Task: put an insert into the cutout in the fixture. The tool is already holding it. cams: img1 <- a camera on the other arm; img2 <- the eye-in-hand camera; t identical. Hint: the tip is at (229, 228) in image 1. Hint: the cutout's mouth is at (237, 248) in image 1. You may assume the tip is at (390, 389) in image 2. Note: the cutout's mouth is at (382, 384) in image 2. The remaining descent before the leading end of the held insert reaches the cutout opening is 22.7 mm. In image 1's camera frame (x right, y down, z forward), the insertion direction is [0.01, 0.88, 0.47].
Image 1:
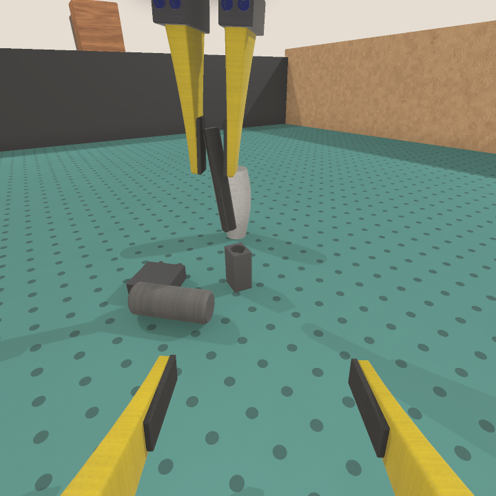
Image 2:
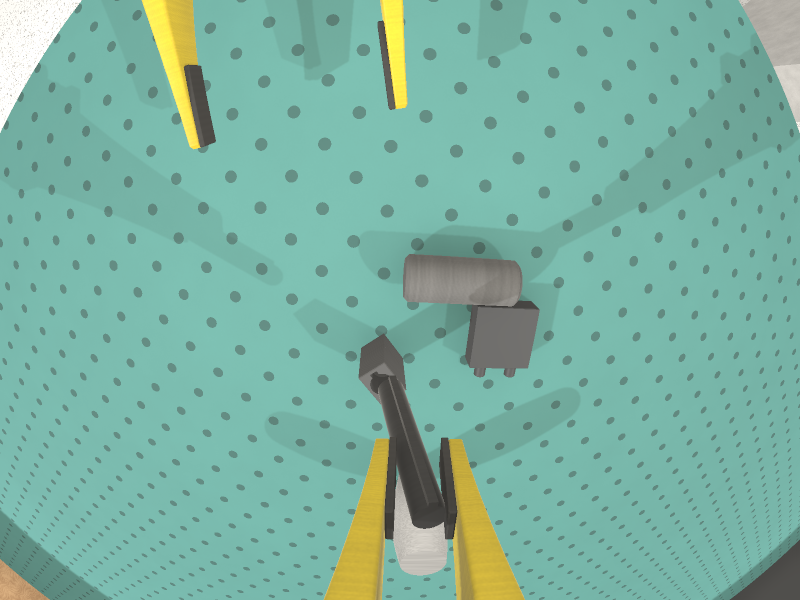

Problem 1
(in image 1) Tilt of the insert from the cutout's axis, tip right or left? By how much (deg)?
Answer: 7° right

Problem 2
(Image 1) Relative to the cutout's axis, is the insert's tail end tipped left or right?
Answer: left

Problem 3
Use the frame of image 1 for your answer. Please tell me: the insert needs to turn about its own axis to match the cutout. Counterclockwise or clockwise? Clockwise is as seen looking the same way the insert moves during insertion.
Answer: counterclockwise

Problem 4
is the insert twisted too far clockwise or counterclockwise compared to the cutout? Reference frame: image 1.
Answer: clockwise

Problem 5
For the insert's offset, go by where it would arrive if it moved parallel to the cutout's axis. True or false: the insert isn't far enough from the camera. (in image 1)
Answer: True

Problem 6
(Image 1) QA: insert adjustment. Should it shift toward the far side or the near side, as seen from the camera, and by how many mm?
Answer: Far side, 10.1 mm

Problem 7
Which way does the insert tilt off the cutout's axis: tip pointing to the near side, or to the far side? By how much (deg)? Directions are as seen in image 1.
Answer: 4° to the near side

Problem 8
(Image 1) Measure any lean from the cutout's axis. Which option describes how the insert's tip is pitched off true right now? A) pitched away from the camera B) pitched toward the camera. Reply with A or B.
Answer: B
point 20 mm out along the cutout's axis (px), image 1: (236, 225)
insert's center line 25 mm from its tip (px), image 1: (223, 195)
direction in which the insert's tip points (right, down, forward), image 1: [0.15, 0.90, 0.40]
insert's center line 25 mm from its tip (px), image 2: (401, 425)
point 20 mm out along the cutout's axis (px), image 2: (382, 407)
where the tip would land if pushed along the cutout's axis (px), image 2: (389, 364)
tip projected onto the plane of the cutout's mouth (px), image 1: (230, 255)
